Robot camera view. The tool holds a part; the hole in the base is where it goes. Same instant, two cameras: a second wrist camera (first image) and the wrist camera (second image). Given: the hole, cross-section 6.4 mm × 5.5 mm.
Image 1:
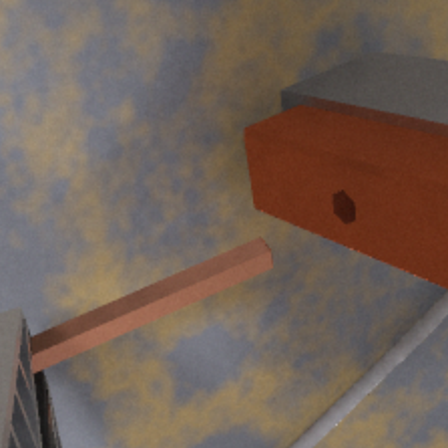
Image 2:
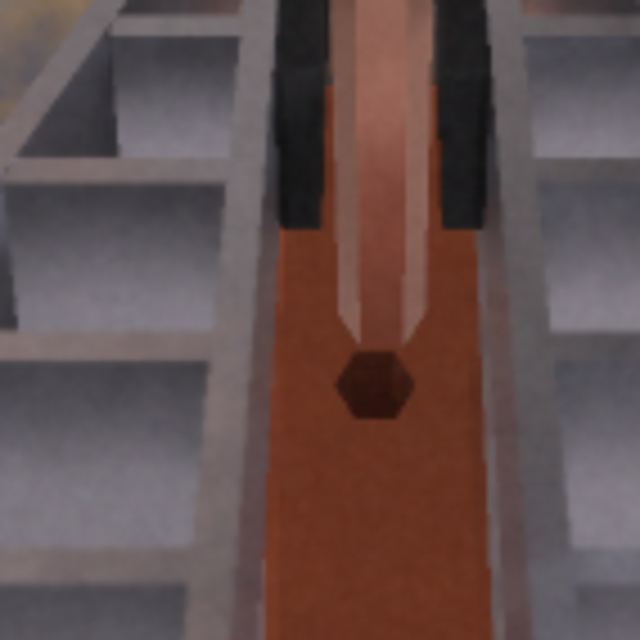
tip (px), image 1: (264, 253)
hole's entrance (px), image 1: (343, 207)
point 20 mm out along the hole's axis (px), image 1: (240, 253)
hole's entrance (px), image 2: (375, 385)
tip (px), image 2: (381, 316)
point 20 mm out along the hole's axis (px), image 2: (384, 262)
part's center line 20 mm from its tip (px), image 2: (381, 154)
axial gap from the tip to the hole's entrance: 17.3 mm
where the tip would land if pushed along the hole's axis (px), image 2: (374, 419)
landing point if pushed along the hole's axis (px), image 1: (355, 212)
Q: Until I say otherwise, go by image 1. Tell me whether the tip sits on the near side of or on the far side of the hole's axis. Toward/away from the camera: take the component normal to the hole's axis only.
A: near side
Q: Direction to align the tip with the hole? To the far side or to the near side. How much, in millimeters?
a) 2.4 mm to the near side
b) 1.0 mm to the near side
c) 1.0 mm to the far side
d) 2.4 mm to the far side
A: d
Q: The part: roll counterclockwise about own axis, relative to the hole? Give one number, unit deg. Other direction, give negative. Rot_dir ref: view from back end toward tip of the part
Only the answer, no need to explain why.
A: -1
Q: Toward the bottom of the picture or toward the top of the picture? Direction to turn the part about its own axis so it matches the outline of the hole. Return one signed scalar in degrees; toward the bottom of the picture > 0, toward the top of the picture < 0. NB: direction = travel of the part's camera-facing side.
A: -1
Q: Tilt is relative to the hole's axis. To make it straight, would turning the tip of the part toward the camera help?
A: No
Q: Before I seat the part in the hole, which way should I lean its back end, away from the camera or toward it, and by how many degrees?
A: Toward the camera, by 5 degrees.
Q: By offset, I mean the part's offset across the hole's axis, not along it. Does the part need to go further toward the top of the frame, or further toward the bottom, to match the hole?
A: Further toward the top
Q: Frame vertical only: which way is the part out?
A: Toward the bottom
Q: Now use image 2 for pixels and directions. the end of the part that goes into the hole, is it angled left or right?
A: right
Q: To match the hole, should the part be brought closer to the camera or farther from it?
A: Farther
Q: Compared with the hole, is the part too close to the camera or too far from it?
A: Too close
